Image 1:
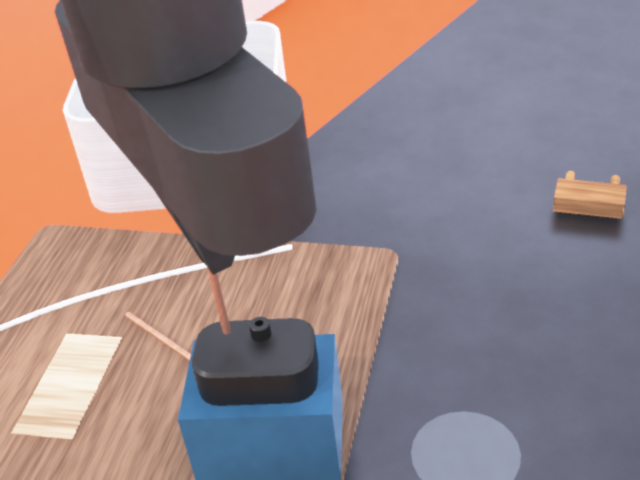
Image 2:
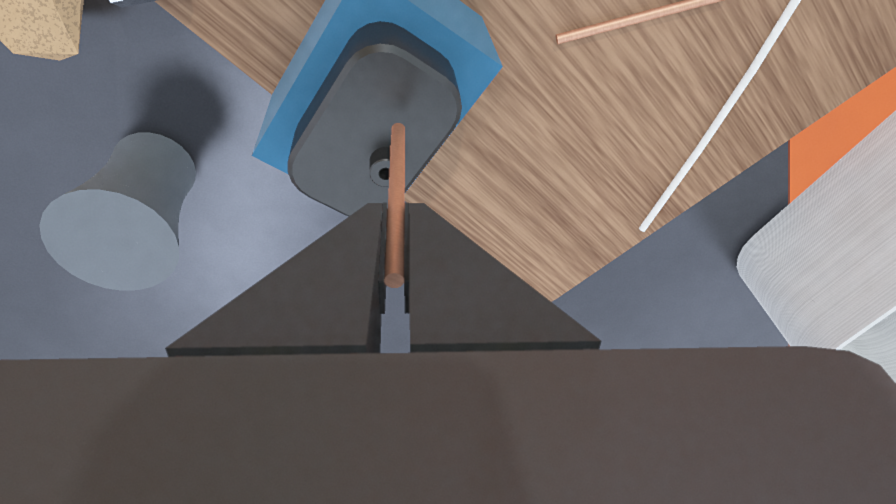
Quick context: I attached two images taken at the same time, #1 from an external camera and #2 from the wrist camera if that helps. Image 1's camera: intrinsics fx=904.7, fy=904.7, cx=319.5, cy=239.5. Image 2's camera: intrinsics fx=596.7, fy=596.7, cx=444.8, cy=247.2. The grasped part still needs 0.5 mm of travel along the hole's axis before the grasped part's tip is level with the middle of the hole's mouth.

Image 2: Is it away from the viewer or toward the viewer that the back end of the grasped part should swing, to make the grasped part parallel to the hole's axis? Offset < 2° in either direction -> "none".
none
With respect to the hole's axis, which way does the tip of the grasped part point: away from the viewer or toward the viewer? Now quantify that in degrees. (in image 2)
1° away
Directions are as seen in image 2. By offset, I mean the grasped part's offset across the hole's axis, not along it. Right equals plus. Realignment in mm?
-4 mm
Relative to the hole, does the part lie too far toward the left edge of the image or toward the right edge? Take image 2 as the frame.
It lies too far toward the right edge.
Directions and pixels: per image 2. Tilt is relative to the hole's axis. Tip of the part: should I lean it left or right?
Left.
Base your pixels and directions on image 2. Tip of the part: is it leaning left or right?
Right.
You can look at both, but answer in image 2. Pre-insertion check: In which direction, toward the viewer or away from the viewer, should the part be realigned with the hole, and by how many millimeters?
Away from the viewer, 16 mm
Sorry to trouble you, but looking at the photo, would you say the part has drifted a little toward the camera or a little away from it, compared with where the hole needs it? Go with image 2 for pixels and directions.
toward
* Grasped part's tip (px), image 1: (226, 331)
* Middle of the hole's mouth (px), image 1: (259, 323)
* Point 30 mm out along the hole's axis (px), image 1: (250, 277)
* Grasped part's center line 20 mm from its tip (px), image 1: (219, 302)
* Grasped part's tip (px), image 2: (398, 129)
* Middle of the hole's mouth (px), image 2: (385, 173)
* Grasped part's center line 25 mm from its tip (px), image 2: (397, 171)
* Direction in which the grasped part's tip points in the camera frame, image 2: [-0.05, -0.60, 0.80]
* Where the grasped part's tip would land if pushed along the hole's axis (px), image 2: (398, 128)
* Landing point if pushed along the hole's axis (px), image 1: (227, 332)
